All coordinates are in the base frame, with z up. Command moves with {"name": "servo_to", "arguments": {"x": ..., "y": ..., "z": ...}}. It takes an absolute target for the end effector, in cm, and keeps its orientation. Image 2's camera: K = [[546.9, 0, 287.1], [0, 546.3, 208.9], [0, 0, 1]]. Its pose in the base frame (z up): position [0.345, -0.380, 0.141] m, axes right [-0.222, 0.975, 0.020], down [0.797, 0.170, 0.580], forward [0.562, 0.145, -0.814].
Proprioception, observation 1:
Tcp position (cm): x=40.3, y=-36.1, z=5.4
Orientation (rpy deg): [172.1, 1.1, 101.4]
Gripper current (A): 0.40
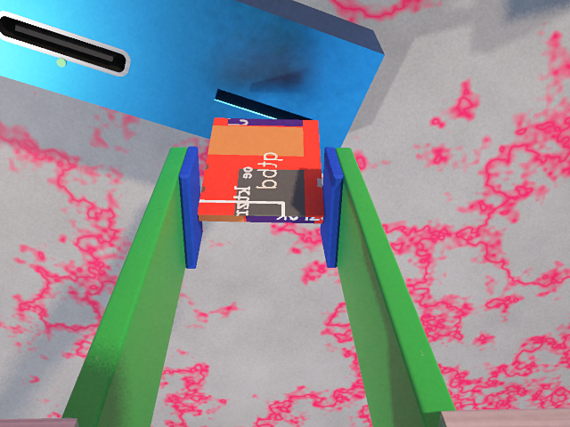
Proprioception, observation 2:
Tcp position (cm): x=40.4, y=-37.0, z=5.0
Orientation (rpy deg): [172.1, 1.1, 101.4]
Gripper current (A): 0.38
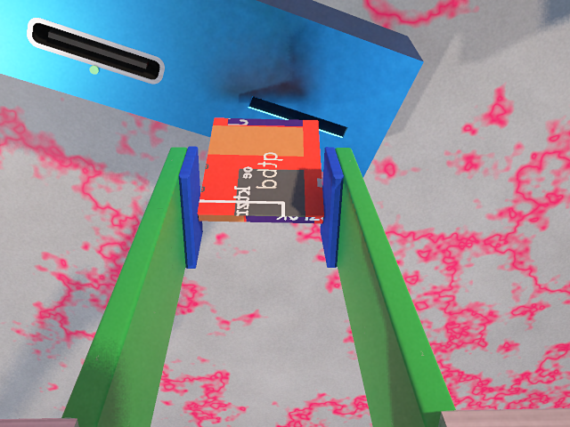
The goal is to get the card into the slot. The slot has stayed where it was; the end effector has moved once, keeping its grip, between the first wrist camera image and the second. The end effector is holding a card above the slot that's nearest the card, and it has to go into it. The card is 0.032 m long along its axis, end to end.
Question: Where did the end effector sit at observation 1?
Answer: x=40.3, y=-36.1, z=5.4
